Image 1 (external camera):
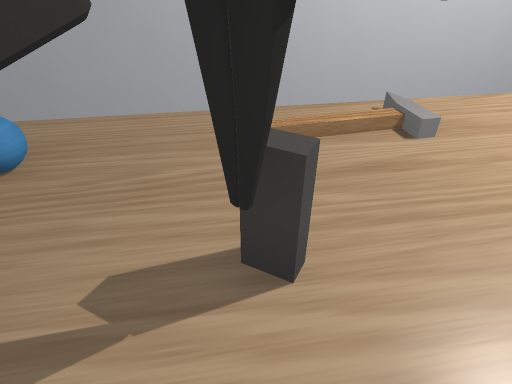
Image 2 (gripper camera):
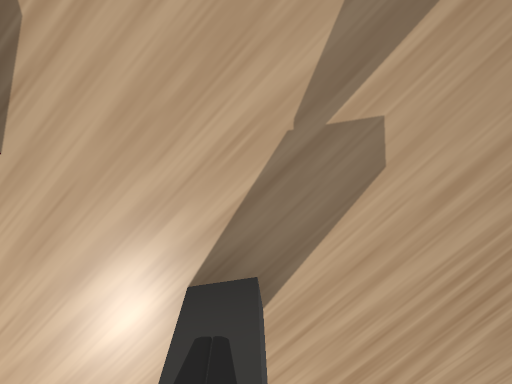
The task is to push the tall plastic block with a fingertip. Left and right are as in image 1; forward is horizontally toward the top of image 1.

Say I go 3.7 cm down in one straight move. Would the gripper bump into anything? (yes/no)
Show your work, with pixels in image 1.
Path of the gripper's tip: [241, 205] to [242, 264]
Height above the table: 5.8 cm to 2.1 cm
Nothing is in the way.
Answer: no
